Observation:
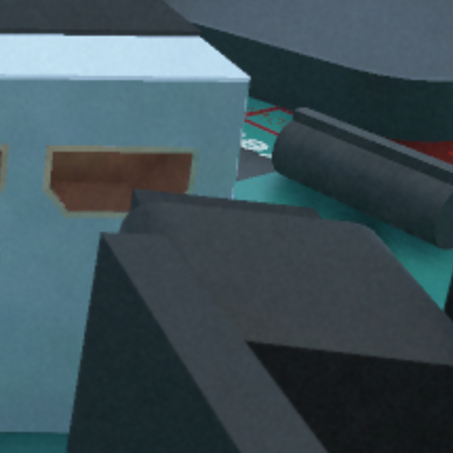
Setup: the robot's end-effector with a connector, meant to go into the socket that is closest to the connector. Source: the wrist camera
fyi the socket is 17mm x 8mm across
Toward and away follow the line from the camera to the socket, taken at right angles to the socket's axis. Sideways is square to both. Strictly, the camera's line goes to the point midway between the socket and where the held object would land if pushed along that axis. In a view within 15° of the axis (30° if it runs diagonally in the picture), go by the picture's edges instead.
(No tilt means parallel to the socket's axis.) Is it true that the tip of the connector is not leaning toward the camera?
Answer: Yes
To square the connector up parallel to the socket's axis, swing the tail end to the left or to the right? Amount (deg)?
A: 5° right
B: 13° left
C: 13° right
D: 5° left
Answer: A
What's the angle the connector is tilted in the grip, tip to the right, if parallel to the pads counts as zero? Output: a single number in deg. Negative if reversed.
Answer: 7
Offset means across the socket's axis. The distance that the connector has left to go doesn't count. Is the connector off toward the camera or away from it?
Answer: toward
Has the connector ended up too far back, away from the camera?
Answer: No
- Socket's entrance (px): (119, 182)
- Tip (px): (215, 233)
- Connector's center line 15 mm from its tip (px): (265, 319)
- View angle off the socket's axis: 32°
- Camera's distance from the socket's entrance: 14.5 cm
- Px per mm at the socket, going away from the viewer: 7.4
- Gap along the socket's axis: 26 mm
